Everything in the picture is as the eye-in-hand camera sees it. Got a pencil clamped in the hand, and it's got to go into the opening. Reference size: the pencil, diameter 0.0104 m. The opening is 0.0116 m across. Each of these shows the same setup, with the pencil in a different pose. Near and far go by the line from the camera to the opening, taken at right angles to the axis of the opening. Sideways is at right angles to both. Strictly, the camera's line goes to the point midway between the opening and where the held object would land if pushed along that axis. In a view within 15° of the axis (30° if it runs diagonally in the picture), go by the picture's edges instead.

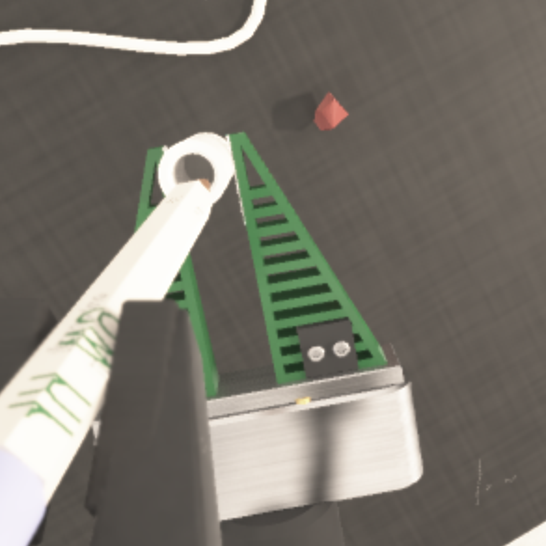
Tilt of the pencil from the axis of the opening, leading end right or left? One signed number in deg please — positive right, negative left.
4.0

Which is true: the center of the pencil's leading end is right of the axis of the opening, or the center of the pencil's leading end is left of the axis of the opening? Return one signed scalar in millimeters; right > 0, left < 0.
5

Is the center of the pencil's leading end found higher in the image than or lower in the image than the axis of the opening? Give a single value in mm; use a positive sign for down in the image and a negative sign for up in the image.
0

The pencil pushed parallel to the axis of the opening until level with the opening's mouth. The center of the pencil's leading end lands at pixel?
(210, 175)

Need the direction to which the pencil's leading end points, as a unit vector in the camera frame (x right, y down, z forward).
[0.02, -0.34, 0.94]

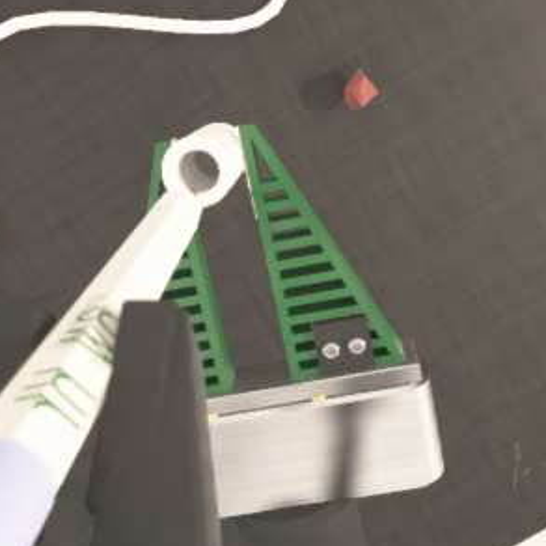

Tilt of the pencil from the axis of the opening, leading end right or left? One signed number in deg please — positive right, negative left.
-1.9

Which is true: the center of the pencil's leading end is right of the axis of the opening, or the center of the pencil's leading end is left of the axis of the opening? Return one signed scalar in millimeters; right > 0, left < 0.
0

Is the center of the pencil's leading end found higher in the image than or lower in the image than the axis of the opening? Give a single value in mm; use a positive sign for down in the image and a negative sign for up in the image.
4

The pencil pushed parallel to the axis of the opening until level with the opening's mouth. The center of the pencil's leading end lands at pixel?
(196, 186)

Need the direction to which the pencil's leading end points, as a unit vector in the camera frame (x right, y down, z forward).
[-0.01, -0.32, 0.95]

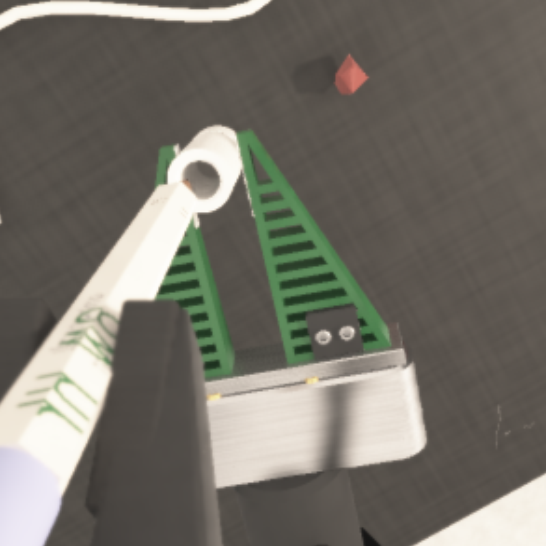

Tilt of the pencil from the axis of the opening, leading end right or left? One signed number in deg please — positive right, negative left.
-2.1

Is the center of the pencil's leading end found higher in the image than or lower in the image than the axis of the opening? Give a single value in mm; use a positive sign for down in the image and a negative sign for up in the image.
-5

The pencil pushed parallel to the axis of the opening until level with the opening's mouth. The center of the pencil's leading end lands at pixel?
(199, 164)

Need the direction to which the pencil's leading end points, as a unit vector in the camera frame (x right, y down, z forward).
[-0.03, -0.34, 0.94]

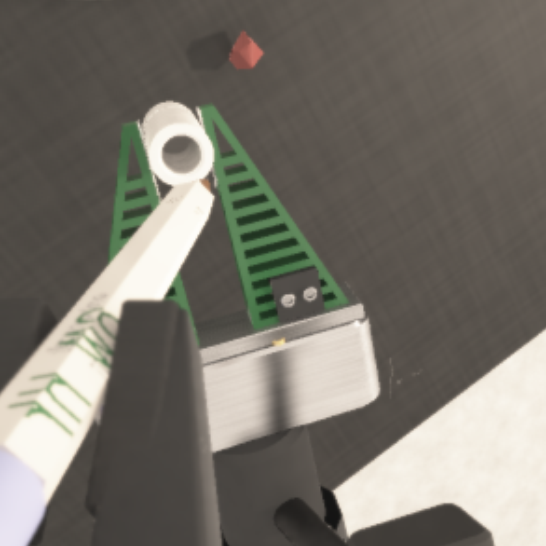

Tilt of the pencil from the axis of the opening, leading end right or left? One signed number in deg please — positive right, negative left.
15.8

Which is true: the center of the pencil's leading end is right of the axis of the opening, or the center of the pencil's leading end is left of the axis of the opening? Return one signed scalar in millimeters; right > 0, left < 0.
4

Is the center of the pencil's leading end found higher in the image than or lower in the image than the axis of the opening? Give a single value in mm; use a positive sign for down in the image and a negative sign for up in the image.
0

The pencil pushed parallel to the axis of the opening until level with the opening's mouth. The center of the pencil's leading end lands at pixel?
(194, 156)

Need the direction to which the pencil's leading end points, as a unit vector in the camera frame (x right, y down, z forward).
[0.02, -0.34, 0.94]

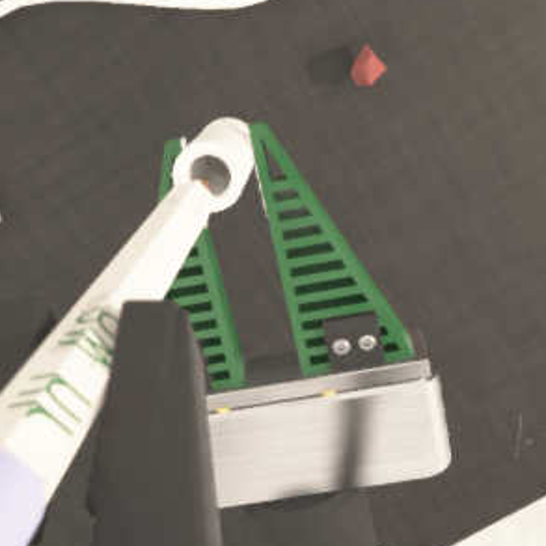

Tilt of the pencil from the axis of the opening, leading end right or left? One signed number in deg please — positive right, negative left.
0.0

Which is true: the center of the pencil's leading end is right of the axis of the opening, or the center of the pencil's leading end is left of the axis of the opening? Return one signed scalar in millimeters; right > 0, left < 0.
0

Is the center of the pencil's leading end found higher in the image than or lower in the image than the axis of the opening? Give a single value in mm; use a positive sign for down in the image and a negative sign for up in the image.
0

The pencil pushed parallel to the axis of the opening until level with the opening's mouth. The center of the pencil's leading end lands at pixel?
(208, 177)

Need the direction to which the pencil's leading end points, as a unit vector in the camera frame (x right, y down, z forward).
[0.02, -0.34, 0.94]

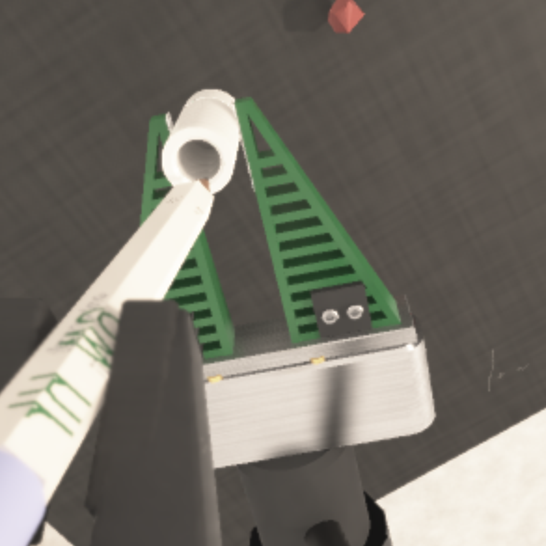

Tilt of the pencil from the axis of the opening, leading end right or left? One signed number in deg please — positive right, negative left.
4.9

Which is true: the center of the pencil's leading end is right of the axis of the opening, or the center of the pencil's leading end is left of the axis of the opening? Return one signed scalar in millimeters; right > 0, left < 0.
3

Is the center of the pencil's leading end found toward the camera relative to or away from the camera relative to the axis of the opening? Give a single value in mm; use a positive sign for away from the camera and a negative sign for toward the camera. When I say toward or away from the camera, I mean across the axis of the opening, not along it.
3

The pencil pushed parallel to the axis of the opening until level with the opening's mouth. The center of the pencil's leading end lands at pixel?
(207, 176)

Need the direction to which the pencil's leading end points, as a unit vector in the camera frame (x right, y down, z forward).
[0.02, -0.34, 0.94]

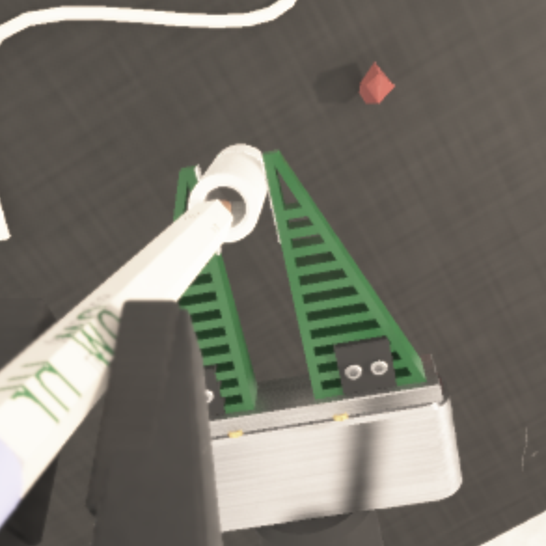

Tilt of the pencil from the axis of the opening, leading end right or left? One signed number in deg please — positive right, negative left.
4.5

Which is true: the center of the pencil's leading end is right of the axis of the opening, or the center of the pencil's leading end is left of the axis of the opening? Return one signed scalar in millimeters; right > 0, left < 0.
0

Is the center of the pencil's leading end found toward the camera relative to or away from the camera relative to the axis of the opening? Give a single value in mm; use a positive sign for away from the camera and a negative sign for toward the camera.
-3

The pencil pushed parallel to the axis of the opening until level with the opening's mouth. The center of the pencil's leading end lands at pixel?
(229, 200)

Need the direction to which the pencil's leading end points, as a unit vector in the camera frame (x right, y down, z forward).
[0.08, -0.28, 0.96]
